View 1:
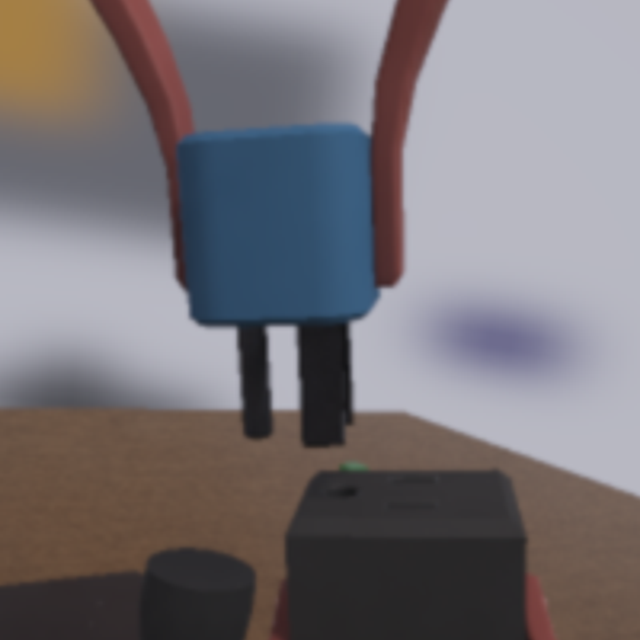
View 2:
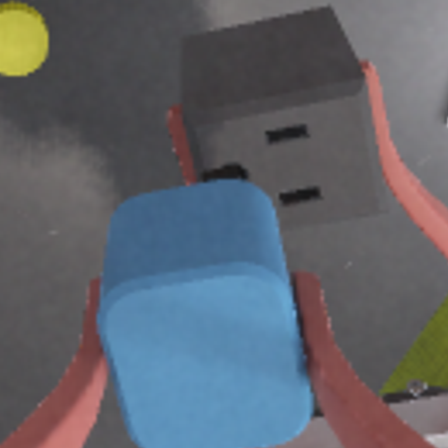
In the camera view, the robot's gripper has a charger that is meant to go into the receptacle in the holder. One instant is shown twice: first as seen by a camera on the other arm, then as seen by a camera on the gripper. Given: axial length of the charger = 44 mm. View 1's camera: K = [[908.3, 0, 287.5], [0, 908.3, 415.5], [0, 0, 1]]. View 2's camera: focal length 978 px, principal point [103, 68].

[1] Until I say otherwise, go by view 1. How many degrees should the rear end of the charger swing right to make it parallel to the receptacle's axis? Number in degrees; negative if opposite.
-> 0

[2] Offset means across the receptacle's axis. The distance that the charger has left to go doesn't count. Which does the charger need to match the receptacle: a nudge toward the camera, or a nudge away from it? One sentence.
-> It needs a nudge toward the camera.

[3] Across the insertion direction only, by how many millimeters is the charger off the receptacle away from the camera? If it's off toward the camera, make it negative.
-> +1.3 mm

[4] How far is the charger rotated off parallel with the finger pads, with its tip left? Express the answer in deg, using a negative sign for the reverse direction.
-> 0

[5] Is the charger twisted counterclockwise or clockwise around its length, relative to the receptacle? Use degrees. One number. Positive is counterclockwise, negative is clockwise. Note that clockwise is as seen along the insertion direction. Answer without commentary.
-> -1
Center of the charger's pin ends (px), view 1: [296, 436]
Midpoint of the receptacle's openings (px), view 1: [378, 491]
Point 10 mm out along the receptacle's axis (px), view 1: [376, 427]
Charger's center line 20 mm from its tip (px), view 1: [289, 305]
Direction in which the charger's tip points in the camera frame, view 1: [0.05, 0.97, 0.22]
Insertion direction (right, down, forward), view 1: [0.05, 0.97, 0.22]
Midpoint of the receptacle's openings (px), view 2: [264, 171]
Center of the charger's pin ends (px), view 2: [199, 208]
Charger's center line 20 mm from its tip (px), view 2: [201, 270]
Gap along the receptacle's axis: 8.9 mm
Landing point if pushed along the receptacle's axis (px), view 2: [198, 184]
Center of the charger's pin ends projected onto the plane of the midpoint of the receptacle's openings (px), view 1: [299, 491]
